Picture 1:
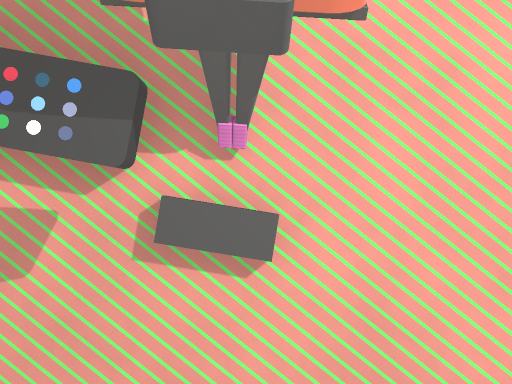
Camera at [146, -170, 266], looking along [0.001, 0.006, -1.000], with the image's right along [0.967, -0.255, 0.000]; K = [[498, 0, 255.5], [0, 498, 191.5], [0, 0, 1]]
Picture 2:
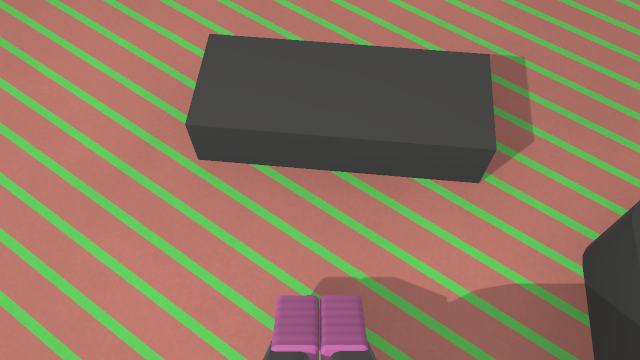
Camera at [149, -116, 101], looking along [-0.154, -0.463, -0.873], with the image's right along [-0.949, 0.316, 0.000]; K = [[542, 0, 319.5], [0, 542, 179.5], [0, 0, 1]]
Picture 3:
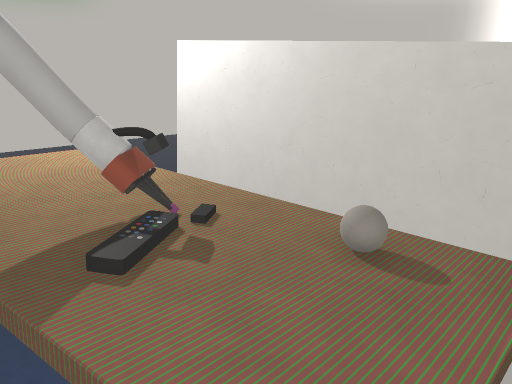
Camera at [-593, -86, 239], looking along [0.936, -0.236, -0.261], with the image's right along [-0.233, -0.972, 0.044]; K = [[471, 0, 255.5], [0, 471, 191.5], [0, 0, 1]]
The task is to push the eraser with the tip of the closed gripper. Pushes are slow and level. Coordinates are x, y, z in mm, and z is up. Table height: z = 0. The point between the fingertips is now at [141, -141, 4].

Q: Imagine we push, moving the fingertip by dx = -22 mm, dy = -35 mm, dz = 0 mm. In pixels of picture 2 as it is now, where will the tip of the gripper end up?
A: [364, 129]

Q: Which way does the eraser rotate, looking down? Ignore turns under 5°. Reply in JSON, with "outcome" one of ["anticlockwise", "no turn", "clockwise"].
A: {"outcome": "anticlockwise"}

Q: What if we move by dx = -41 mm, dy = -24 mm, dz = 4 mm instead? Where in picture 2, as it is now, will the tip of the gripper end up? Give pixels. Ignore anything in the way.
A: [474, 138]
